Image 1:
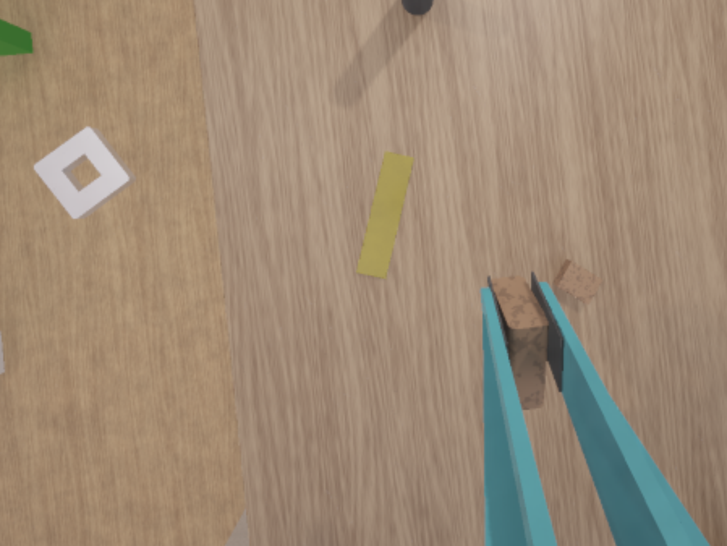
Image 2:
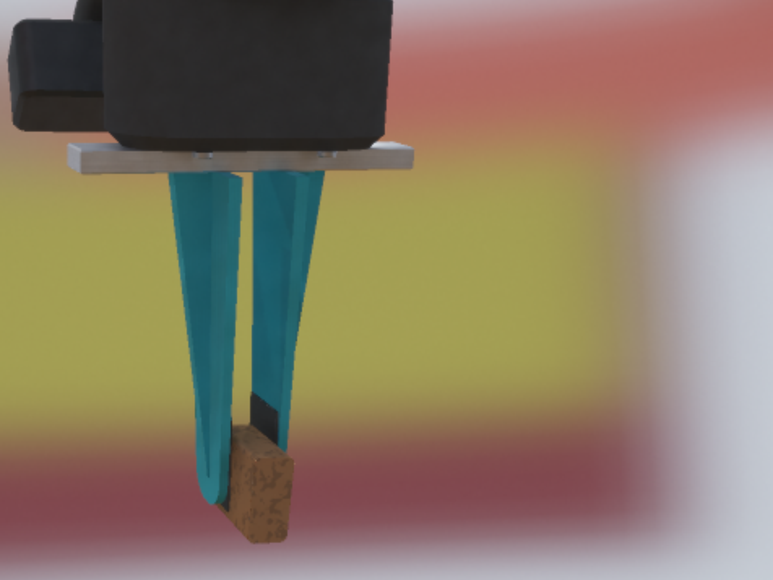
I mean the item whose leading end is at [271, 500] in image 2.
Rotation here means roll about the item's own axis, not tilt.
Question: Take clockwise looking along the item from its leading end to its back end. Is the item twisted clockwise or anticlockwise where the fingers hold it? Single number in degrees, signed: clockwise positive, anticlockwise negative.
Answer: 5
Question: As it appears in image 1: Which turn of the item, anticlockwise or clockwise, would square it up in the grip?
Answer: Clockwise
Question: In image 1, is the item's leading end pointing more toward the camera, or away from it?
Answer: Away
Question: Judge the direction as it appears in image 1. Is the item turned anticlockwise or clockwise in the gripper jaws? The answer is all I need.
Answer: Anticlockwise
